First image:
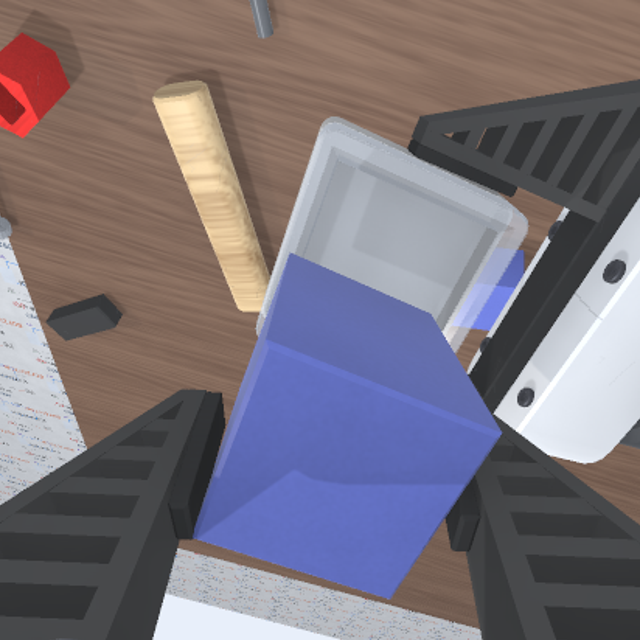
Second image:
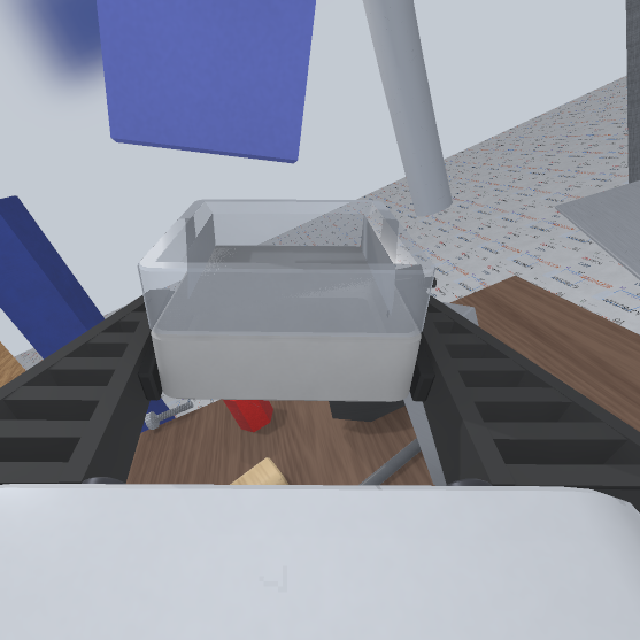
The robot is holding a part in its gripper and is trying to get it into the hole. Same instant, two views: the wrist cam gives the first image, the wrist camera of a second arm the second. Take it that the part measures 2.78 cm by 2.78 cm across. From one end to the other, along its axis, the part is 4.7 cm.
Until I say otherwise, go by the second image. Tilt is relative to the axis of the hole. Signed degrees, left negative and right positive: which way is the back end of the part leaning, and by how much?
+6°

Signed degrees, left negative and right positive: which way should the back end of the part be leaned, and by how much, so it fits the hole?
-6°

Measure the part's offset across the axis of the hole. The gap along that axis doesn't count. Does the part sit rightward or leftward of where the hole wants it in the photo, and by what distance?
Leftward, 11 mm

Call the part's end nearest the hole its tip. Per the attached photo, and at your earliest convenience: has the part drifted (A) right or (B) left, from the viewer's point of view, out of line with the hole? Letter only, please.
B

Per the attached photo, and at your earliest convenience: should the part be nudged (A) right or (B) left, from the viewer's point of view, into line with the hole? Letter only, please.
A

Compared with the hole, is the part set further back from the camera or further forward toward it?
Further back
